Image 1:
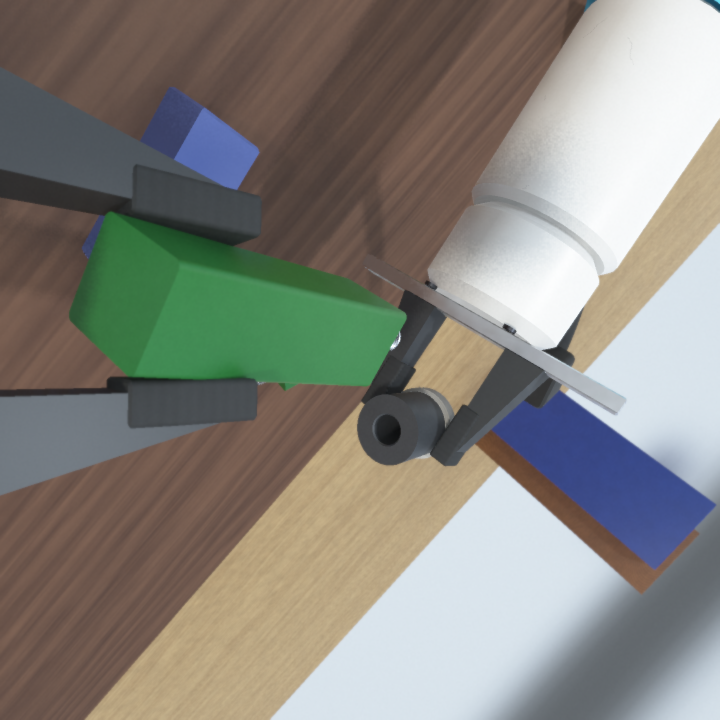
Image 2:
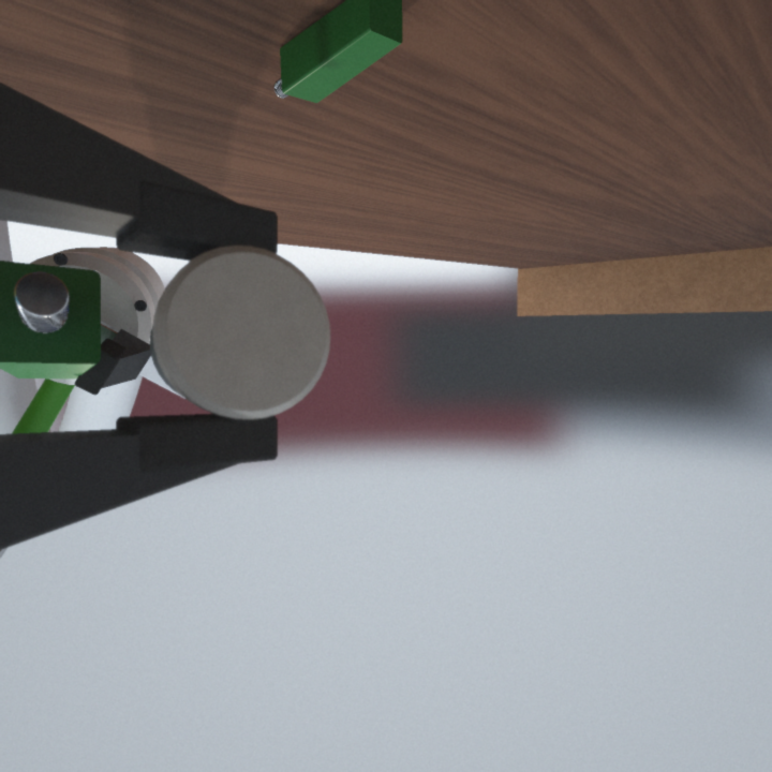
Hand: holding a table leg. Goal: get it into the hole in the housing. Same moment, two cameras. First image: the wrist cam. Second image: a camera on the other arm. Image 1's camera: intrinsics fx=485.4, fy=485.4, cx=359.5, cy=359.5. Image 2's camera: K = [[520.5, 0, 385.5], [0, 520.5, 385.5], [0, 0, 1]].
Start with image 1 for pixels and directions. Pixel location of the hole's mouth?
[386, 429]
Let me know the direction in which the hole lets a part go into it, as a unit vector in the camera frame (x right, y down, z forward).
[0.55, 0.01, 0.84]
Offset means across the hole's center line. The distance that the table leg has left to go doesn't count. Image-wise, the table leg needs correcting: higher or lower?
Lower
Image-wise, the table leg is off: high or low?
High
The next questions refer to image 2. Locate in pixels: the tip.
[42, 294]
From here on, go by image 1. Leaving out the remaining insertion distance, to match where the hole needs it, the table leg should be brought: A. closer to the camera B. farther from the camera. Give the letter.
B
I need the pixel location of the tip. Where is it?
[387, 336]
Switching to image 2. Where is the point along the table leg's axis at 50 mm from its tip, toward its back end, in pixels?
[45, 331]
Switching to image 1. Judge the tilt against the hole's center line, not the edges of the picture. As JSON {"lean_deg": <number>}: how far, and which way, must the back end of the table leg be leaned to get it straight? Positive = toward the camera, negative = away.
{"lean_deg": -5.3}
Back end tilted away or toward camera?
toward
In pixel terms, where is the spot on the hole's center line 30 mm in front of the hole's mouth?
[338, 440]
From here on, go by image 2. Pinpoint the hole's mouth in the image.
[214, 345]
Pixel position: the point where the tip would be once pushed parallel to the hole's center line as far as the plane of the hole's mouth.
[35, 283]
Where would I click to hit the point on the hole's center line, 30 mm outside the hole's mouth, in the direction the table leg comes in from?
[193, 352]
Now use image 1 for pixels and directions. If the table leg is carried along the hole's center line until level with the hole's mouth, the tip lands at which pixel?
[405, 338]
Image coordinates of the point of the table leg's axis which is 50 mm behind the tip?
[302, 322]
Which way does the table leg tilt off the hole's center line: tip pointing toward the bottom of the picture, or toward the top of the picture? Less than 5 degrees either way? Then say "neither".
neither
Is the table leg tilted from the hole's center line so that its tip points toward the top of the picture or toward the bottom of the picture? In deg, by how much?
down, 0.6 degrees
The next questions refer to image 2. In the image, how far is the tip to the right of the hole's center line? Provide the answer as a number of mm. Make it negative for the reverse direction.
-33
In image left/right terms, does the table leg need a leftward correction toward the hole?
No
